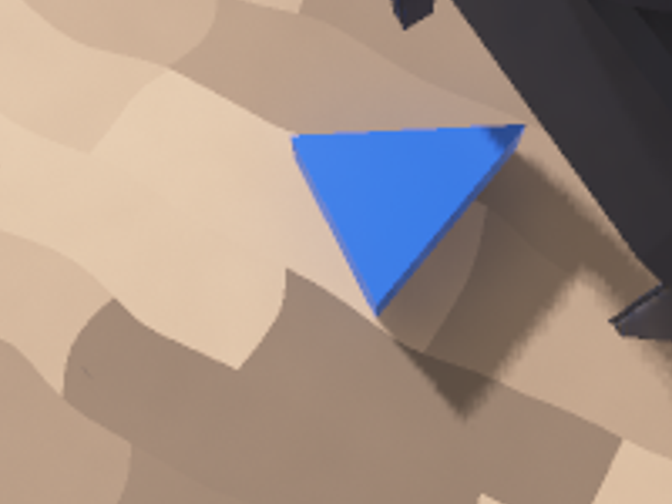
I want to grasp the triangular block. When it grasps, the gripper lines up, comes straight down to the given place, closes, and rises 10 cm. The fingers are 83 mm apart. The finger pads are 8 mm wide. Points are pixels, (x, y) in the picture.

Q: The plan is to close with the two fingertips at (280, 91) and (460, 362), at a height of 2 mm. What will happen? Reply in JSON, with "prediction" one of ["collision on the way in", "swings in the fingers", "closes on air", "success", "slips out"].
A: {"prediction": "success"}
